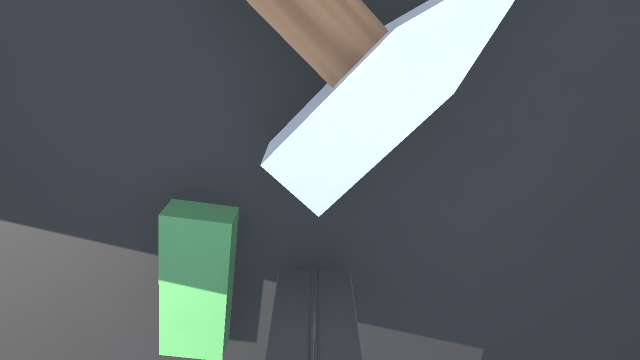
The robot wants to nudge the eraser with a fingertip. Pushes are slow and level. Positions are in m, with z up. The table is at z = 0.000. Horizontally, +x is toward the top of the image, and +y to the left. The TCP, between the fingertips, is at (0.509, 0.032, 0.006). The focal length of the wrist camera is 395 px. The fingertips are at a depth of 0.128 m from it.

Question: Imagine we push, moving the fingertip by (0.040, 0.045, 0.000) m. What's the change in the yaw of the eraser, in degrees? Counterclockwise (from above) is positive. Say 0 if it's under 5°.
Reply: 44

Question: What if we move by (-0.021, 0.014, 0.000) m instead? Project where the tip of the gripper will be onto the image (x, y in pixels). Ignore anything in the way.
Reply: (274, 346)

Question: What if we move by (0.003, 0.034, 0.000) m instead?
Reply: (207, 287)
